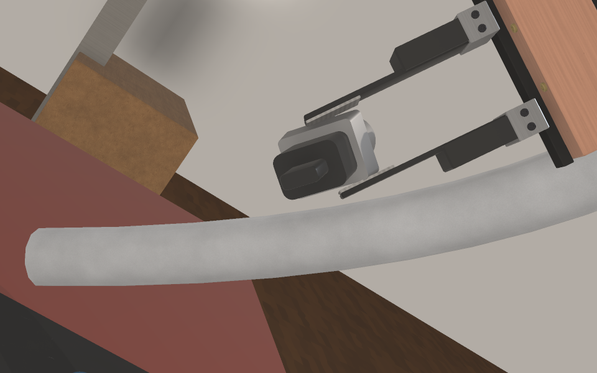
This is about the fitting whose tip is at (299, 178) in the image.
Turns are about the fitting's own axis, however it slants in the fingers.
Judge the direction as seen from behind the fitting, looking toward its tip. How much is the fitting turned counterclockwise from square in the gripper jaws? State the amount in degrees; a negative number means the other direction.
10
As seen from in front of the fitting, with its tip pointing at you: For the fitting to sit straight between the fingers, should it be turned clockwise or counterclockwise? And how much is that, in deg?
10° counterclockwise
